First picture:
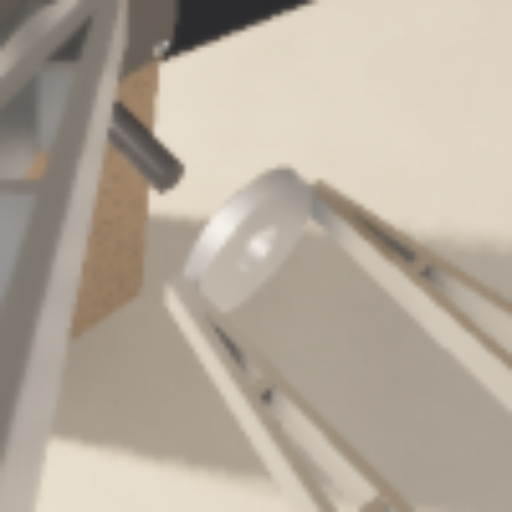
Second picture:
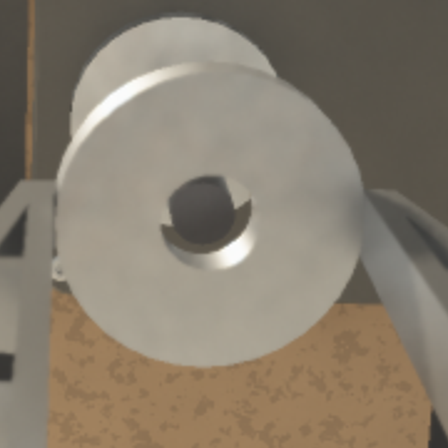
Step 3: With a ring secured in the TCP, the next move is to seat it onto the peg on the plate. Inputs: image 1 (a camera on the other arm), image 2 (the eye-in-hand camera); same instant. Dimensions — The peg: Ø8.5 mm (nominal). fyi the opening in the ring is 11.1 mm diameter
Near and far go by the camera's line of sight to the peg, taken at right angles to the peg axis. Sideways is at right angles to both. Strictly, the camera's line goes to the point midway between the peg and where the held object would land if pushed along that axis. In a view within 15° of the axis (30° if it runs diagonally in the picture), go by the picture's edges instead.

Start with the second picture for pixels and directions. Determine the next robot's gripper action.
Swing the ring's back end 3.5° left, pivoting on its leading end. Shift the ring 9 mm away from the camera. Then slide it straight on.
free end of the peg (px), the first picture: [170, 178]
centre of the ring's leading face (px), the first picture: [240, 233]
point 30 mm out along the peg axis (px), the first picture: [262, 270]
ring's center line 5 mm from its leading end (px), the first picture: [257, 249]
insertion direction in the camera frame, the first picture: [-0.64, -0.54, 0.55]
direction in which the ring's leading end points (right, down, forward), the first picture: [-0.69, -0.51, 0.52]
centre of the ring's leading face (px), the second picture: [203, 208]
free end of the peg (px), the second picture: [202, 214]
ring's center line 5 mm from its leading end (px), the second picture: [210, 222]
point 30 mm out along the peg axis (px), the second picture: [225, 300]
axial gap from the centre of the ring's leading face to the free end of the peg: 25 mm
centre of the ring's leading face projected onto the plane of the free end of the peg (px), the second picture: [187, 148]
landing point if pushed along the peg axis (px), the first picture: [164, 158]

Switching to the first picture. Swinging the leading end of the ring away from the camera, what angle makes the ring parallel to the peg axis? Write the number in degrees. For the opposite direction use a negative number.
1.9
